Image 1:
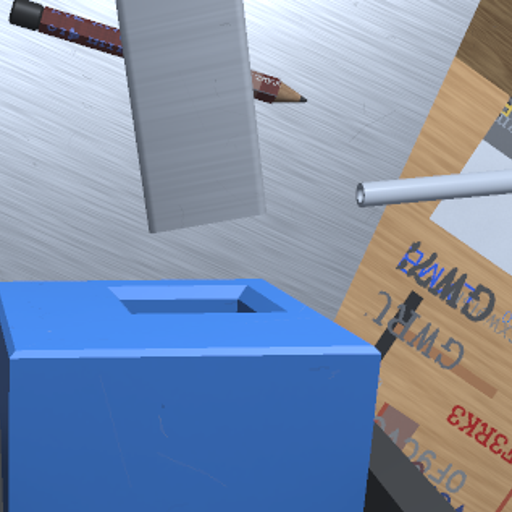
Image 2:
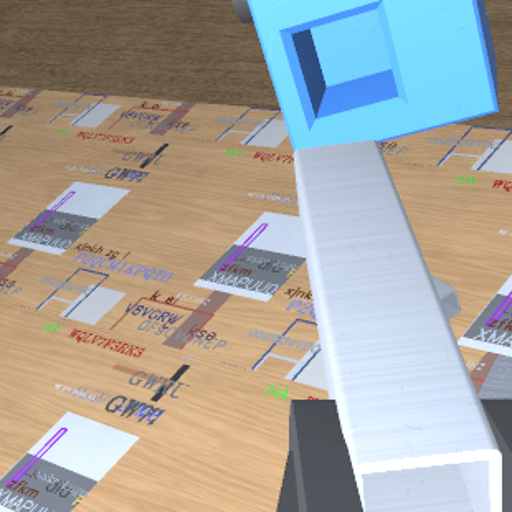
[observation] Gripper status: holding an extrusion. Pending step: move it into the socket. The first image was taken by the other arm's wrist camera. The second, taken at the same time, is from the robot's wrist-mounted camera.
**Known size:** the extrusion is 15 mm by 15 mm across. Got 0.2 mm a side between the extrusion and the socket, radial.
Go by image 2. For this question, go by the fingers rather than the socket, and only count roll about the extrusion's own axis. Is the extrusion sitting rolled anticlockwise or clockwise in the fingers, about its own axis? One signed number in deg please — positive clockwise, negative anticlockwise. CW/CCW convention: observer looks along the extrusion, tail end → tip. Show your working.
Across its tip, its midline runs from [296, 191] to [381, 181]
Square in the fingers, that would run from [296, 186] to [381, 186]
So it's rolled about 7° anticlockwise
Answer: -7

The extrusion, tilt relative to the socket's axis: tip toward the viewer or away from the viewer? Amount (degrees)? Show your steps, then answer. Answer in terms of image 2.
Tip at [339, 186]
50 mm back along its center line: [370, 302]
If it were straight, that would be at [305, 320]
The difference has a component of 31.7 px toward the viewer
At about 6.31 px/mm, that's 31.7 / 6.31 = 5.0 mm
Its tail end leans asin(5.0 / 50) = 6° that way, so its tip points away from the viewer
Answer: away, 6°

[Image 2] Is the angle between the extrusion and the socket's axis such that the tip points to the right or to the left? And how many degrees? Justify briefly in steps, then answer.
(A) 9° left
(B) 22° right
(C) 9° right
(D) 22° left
Tip at [339, 186]
50 mm back along its center line: [370, 302]
If it were straight, that would be at [305, 320]
The difference has a component of 56.9 px to the right
At about 7.08 px/mm, that's 56.9 / 7.08 = 8.0 mm
Its tail end leans asin(8.0 / 50) = 9° that way, so its tip points to the left
Answer: A

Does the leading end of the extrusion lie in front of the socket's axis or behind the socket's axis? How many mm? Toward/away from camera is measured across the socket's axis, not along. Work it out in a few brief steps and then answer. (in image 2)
Image 2: tip at [339, 186], socket at [344, 68]
Image 1: tip at [205, 215], socket at [192, 298]
Let g be the gap along the axis, d the offset away from image 2's camera, and s the offset to the right in image 2
s ≈ 4.5 mm
In image 2 it looks 19.0 mm out along the axis: 0.3 g + 0.95 d - 0.03 s = 19.0
In image 1 it looks 11.1 mm out along the axis: 0.98 g + 0.17 d + 0.05 s = 11.1
Solving: g = 8.0 mm, d = 17.6 mm
Answer: behind, 17.6 mm

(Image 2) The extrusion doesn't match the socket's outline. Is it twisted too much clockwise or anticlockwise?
clockwise

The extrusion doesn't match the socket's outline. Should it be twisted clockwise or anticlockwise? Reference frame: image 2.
anticlockwise
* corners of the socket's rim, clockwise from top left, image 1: [120, 288], [238, 287], [272, 309], [140, 311]
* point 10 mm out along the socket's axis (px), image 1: [196, 214]
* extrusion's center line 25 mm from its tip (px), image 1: [180, 18]
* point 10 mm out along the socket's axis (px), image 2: [339, 86]
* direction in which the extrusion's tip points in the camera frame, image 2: [-0.03, -0.54, 0.84]
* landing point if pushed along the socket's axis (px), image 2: [343, 169]
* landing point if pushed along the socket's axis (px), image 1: [202, 275]
